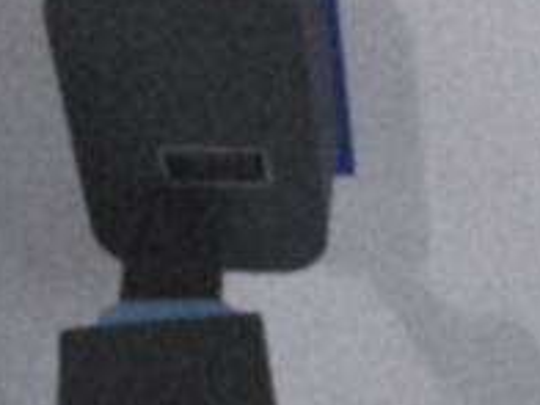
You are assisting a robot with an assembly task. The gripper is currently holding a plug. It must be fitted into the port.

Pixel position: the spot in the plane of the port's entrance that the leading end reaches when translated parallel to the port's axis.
(180, 217)

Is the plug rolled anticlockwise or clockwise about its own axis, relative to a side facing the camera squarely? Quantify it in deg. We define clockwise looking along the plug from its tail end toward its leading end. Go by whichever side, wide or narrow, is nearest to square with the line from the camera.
5.5 deg anticlockwise

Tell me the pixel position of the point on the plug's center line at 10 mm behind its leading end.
(171, 307)

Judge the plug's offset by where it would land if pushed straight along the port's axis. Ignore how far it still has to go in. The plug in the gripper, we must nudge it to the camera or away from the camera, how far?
To the camera, 10 mm.

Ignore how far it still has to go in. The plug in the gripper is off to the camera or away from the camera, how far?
Away from the camera, 10 mm.

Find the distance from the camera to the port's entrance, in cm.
16.8 cm

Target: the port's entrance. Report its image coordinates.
(215, 166)

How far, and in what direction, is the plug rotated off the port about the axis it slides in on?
4.9 degrees clockwise

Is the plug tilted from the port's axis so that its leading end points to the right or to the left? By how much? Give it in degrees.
7.7 deg left

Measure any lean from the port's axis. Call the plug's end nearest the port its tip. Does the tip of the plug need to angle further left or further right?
Further right

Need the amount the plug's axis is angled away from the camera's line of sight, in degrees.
46.7

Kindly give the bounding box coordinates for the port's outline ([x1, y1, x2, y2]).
[161, 149, 268, 183]

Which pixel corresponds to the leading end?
(175, 240)

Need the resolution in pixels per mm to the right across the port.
8.2
